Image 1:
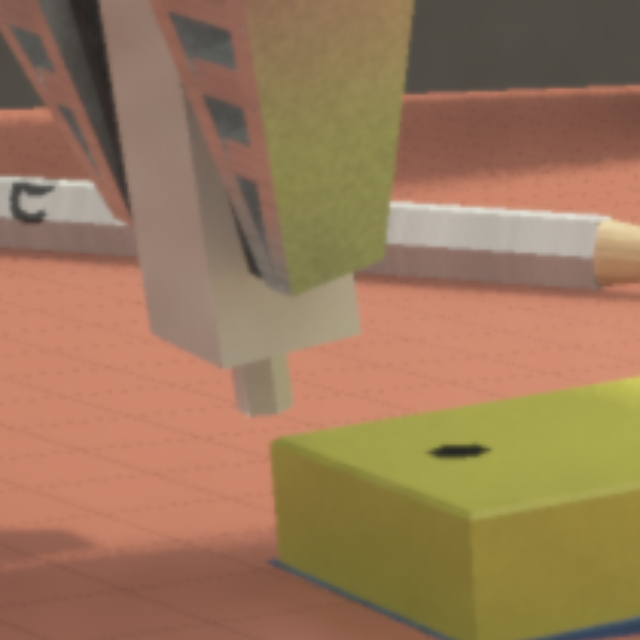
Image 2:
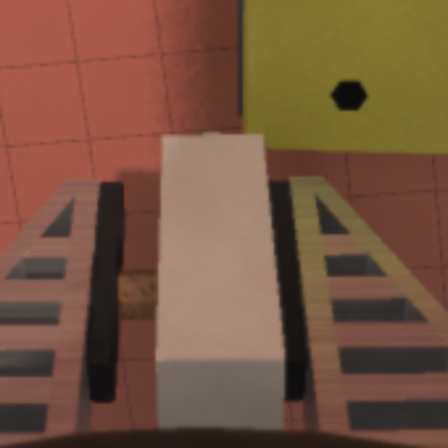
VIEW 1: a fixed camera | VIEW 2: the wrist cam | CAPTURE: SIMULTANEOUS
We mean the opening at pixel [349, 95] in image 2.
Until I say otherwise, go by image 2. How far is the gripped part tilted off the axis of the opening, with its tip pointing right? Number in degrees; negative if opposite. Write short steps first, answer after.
Tip at (211, 143)
30 mm back along its center line: (218, 347)
If it were straight, that would be at (197, 323)
The difference has a component of 20.0 px right
At about 10.9 px/mm, that's 20.0 / 10.9 = 1.8 mm
Its back end leans asin(1.8 / 30) = 3° that way, so its tip points left
=> -3
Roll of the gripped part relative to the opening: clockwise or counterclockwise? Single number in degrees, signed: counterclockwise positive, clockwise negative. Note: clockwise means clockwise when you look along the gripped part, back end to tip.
0
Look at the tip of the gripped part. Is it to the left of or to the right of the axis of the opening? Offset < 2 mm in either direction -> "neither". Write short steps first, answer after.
Tip at (211, 143), opening at (349, 95)
Gap along the axis ≈ 1.1 mm
Pushed straight in, it lands at (212, 137)
Its miss has a component of 137.9 px left
Scale that way ≈ 8.67 px/mm
Offset = 137.9 / 8.67 = 15.9 mm
=> Left
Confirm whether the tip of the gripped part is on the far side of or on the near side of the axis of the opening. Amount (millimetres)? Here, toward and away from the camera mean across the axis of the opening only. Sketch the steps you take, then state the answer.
Image 2: tip at (211, 143), opening at (349, 95)
Image 1: tip at (265, 408), opening at (458, 451)
Let g be the gap along the axis, d the offset away from image 2's camera, and s the offset to the right in image 2
s ≈ -15.9 mm
In image 2 it looks 3.6 mm out along the axis: 0.5 g + 0.86 d + 0.1 s = 3.6
In image 1 it looks 3.5 mm out along the axis: 0.97 g - 0.11 d - 0.19 s = 3.5
Solving: g = 1.1 mm, d = 5.4 mm
=> Far side, 5.4 mm
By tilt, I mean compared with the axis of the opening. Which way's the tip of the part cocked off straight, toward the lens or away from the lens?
Toward
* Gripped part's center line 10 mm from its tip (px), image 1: (245, 264)
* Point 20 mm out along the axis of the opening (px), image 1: (439, 139)
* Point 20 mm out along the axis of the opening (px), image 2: (363, 199)
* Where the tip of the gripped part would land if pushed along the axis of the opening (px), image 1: (266, 424)
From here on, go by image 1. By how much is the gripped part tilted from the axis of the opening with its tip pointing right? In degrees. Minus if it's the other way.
3
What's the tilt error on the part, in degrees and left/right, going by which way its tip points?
3° right
